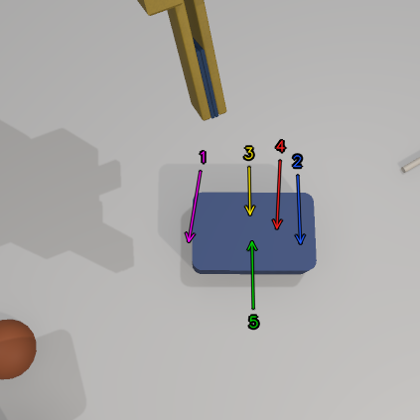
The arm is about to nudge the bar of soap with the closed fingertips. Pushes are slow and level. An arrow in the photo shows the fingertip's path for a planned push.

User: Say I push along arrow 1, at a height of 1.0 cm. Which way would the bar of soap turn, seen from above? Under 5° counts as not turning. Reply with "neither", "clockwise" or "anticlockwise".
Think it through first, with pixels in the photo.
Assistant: The push goes from (200, 171) to (188, 241).
In the photo, it goes mostly down.
The center of mass is at (251, 234).
The push's line passes left of the center of mass.
Pushing down, left of the center of mass, turns it counterclockwise.
Answer: anticlockwise
